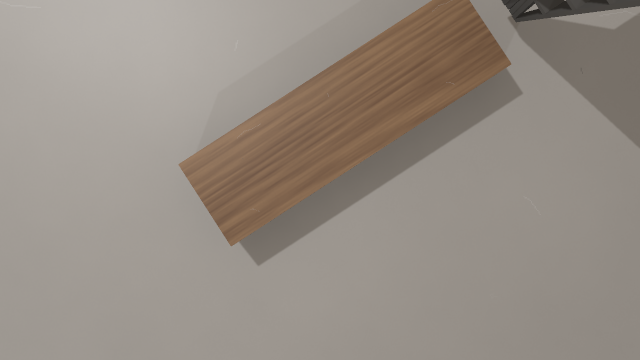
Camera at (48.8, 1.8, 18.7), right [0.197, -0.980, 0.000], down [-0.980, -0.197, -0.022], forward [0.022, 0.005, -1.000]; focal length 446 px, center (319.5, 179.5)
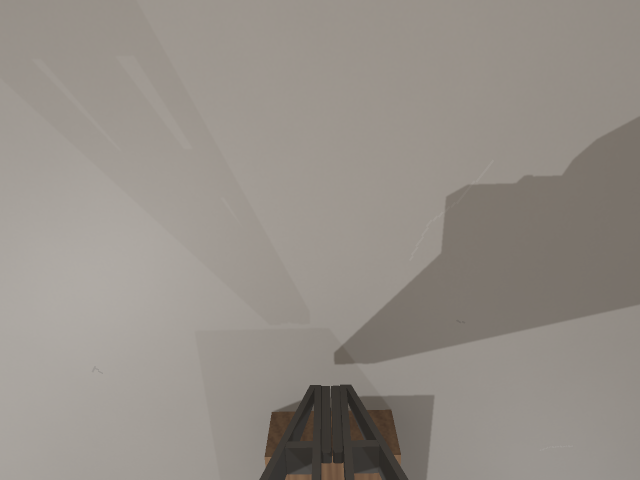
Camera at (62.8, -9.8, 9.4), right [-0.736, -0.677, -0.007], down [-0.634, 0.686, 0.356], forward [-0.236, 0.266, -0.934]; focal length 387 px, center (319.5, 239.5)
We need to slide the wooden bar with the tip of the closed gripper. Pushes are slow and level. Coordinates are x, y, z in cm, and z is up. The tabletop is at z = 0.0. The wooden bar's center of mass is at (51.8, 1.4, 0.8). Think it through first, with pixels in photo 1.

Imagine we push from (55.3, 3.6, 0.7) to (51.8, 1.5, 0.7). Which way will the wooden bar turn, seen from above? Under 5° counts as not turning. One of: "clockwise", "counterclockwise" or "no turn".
Center of mass: (344, 117)
Path: (308, 22) to (343, 118)
The line of the push goes through the center of mass.
That leaves almost no lever to turn it.
Answer: no turn
